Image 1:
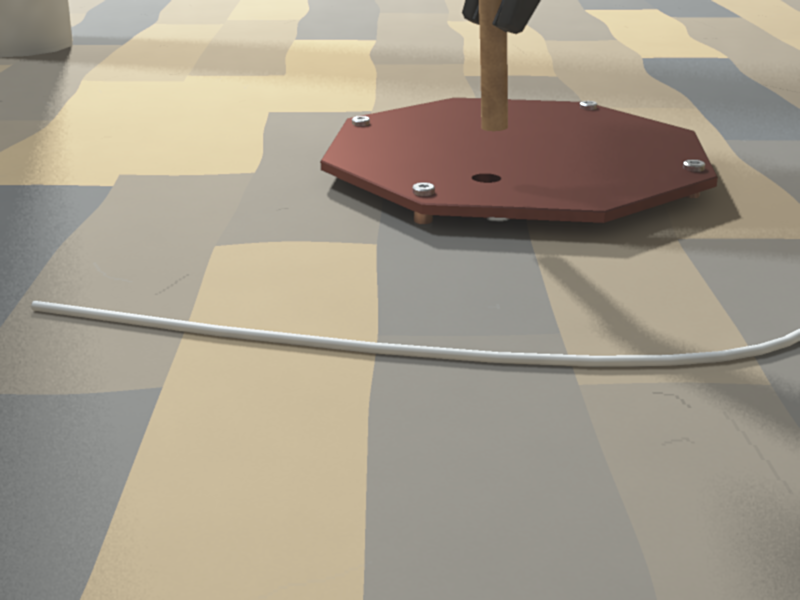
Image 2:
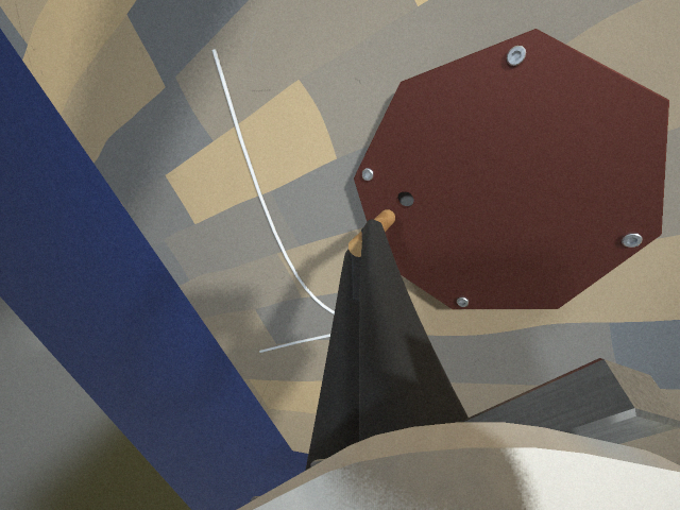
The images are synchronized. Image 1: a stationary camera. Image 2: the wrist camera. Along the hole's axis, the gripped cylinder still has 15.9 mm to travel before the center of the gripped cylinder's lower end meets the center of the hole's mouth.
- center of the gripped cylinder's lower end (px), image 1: [494, 127]
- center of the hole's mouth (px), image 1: [486, 178]
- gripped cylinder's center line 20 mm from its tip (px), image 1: [493, 53]
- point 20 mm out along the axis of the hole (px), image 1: [489, 108]
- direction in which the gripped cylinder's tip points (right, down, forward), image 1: [0.05, 0.90, 0.42]
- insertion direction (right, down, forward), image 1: [0.00, 0.91, 0.42]
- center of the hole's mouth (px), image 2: [404, 200]
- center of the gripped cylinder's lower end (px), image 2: [387, 217]
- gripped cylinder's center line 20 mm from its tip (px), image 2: [371, 233]
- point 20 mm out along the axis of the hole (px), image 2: [393, 215]
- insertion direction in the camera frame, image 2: [0.42, -0.47, 0.78]
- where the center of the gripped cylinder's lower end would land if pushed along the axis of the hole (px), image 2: [397, 205]
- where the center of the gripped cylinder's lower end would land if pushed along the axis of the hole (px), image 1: [492, 183]
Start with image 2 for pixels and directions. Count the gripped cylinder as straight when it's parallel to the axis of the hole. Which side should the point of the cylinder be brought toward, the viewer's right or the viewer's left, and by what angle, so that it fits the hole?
The viewer's left, 2°
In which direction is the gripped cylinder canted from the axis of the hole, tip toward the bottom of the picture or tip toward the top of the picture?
down
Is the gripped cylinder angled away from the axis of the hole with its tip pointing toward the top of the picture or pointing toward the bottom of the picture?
down
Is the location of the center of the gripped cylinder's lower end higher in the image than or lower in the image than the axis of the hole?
lower
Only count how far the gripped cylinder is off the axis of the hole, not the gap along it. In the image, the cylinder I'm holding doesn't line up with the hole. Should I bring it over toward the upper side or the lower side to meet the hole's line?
upper
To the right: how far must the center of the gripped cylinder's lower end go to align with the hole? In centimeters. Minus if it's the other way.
0.3
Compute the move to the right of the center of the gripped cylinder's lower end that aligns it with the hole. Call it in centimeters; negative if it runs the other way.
0.3
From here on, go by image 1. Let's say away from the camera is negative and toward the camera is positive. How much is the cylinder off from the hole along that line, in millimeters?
+4 mm
